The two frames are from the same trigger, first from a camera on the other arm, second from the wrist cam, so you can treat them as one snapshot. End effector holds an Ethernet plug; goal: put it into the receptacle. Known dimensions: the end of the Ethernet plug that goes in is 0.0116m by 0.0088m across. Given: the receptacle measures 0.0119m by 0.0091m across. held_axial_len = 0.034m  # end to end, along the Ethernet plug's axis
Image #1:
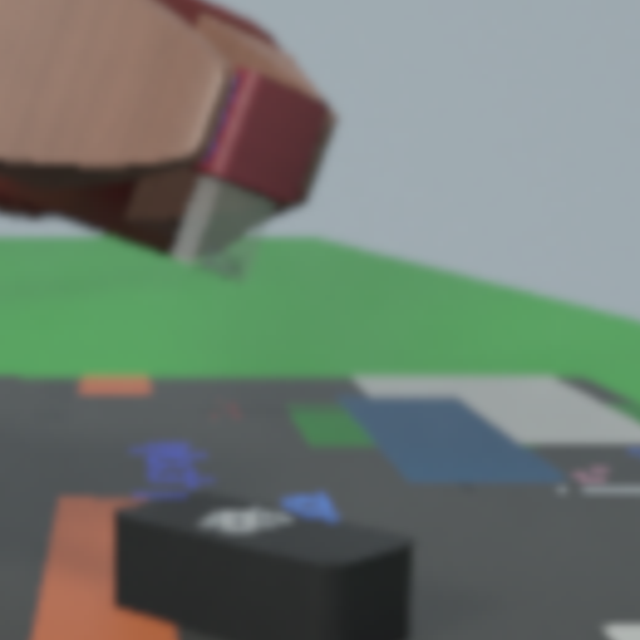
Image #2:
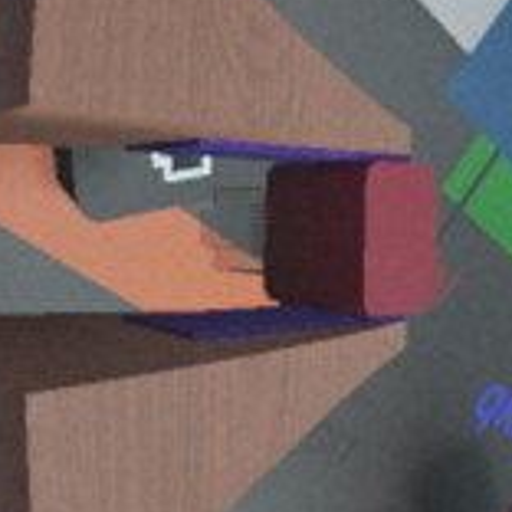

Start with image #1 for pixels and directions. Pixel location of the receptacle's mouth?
(247, 521)

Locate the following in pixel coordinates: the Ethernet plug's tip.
(208, 271)

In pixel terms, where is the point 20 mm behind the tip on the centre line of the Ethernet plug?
(249, 160)

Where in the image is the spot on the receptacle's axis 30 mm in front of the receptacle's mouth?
(251, 343)

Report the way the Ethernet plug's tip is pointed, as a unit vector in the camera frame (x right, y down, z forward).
[-0.35, 0.94, 0.07]

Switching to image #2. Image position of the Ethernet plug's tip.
(231, 228)

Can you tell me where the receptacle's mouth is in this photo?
(186, 141)

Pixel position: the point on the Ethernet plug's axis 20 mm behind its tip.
(323, 234)

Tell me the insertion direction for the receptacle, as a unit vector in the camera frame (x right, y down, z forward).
[-0.53, -0.32, 0.79]

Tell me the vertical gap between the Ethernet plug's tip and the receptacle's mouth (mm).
41.4 mm

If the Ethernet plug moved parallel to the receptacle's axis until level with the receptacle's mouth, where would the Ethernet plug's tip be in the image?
(137, 150)

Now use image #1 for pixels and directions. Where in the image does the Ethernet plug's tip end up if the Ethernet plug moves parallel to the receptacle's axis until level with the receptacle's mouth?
(205, 511)

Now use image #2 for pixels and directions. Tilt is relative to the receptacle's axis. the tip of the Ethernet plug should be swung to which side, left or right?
right

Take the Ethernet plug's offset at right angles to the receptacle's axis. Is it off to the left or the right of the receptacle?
left

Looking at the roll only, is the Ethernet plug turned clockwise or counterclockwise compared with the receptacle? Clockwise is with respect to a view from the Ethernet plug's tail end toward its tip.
clockwise

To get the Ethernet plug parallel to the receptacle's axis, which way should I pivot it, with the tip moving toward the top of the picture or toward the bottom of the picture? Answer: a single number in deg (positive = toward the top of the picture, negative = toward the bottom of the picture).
15

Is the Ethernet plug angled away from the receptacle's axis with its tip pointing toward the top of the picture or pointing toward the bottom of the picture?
down

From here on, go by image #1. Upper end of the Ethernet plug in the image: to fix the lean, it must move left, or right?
left
